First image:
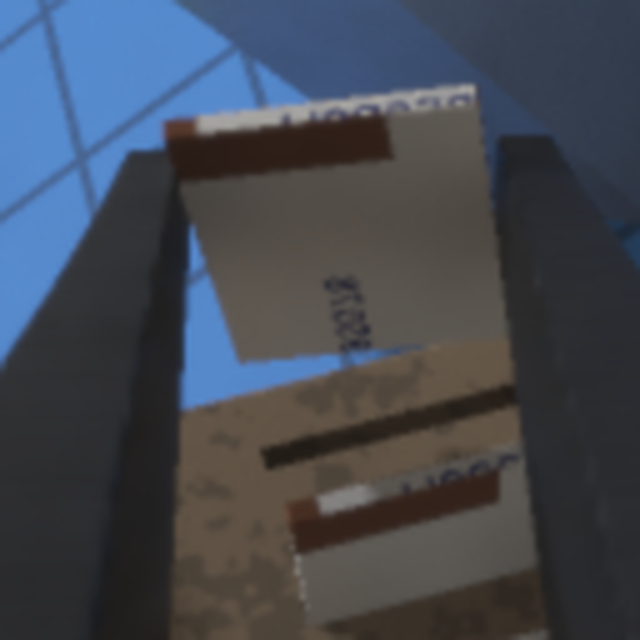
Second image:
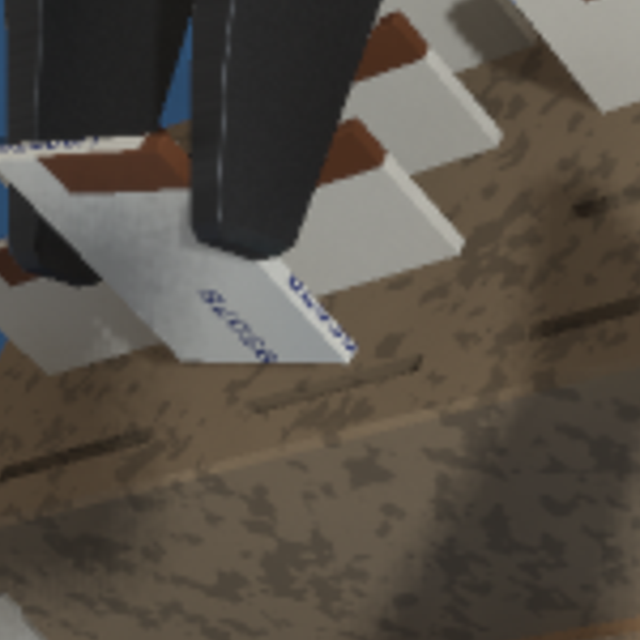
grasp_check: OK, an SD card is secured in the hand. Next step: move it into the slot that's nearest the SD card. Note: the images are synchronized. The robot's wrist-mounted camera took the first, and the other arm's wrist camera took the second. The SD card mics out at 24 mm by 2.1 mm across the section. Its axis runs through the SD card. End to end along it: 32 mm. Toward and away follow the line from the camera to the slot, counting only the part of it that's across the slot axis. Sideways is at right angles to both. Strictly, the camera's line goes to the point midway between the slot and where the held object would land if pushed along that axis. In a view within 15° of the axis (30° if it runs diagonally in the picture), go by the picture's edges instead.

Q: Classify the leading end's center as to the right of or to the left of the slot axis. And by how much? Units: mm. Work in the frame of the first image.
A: Left, 1 mm
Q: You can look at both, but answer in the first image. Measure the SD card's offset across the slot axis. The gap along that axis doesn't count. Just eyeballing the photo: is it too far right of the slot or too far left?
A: It's too far left.
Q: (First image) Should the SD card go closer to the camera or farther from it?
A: Closer
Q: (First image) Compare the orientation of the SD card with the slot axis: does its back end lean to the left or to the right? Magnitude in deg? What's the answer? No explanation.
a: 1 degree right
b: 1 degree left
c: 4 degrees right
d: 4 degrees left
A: d
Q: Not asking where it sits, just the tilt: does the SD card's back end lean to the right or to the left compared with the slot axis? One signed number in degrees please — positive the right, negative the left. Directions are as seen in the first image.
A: -4
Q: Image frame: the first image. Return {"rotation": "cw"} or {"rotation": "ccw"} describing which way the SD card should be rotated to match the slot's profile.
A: {"rotation": "ccw"}
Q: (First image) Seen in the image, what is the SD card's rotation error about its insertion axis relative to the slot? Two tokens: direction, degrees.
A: clockwise 13
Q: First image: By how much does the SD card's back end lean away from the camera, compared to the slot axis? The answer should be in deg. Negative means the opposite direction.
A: +1
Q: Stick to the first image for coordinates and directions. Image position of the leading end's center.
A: [373, 342]
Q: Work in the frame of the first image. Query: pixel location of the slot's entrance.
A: [392, 426]
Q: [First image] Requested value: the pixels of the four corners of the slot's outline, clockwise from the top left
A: [259, 448], [515, 382], [523, 404], [265, 471]
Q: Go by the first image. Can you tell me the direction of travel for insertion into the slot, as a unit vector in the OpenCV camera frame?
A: [0.03, 0.54, 0.84]
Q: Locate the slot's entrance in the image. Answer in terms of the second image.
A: [330, 386]
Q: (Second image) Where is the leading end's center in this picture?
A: [268, 355]
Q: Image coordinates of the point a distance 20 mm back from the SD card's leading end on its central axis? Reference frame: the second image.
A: [151, 228]
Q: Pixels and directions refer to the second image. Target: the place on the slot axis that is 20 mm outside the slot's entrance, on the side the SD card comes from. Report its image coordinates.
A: [211, 261]
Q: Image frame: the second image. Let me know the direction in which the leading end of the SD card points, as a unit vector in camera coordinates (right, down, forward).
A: [0.52, 0.62, 0.58]
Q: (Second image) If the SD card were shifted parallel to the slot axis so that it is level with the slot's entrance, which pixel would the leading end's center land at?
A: [322, 411]
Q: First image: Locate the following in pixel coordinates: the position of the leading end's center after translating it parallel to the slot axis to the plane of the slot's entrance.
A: [378, 395]
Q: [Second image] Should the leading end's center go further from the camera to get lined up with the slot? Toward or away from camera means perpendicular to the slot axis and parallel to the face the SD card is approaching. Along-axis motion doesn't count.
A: Yes
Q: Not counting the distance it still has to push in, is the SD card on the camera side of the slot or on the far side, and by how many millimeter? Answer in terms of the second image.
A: On the camera side, 3 mm.
